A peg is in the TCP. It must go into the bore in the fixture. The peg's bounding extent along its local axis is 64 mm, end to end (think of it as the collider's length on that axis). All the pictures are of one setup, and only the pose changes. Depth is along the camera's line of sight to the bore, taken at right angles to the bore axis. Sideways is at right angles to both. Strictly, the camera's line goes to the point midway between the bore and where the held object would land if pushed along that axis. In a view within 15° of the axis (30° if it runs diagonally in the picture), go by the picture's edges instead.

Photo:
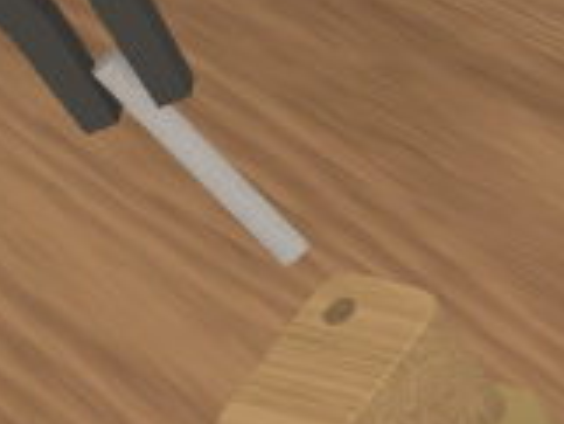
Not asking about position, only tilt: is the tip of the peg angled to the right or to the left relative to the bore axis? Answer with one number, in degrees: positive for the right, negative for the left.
9
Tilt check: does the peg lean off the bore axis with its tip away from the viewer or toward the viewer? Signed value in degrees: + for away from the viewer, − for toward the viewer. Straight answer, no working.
-17
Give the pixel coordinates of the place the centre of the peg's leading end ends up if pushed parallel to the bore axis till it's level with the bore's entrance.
(338, 312)

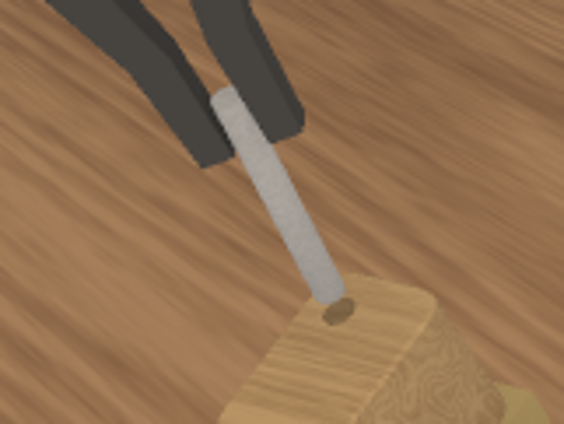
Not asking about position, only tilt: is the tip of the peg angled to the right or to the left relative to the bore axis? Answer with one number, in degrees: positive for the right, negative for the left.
-7
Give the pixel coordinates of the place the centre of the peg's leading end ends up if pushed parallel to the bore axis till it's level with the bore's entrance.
(343, 311)

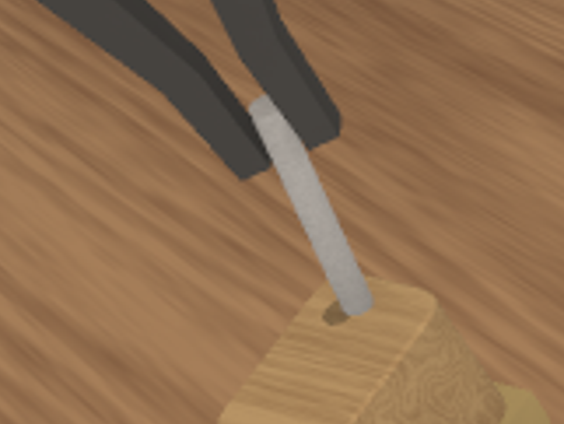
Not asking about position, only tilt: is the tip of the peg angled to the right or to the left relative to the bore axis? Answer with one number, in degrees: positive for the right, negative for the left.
-9
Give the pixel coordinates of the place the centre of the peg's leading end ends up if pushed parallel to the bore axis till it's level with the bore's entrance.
(359, 306)
